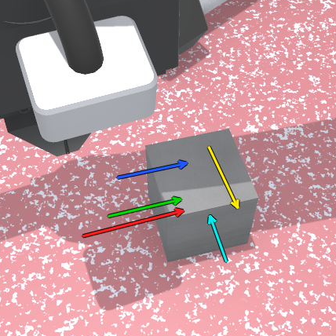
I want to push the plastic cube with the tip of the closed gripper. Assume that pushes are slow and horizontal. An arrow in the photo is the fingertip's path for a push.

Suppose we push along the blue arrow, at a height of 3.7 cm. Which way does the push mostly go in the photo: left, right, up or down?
right

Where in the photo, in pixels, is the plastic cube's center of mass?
[198, 196]

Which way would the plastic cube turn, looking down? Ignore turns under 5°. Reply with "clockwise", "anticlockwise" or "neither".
clockwise
